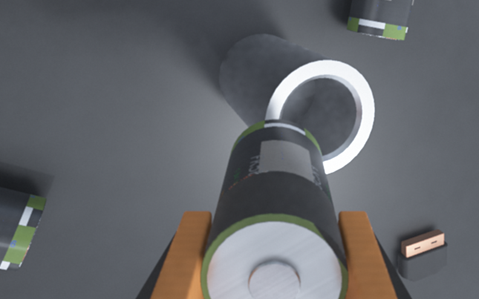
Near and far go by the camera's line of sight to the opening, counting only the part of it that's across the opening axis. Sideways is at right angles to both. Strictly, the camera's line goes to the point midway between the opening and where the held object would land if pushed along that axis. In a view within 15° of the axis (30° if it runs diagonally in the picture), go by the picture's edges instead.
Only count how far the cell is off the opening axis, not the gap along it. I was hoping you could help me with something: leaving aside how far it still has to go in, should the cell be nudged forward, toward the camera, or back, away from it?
back

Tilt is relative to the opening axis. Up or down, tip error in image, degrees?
Up 14°

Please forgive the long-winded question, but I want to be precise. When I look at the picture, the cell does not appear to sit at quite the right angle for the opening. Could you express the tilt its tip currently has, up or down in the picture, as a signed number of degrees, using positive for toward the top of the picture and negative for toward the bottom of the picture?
+14°

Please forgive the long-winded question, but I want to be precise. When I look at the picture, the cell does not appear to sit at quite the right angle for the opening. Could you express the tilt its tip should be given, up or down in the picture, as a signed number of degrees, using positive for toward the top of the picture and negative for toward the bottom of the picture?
-14°

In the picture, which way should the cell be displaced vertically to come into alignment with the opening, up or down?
Up

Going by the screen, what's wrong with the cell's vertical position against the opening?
It's low

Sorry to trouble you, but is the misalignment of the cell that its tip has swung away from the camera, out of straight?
Yes

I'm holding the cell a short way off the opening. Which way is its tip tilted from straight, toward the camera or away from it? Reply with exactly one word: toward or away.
away
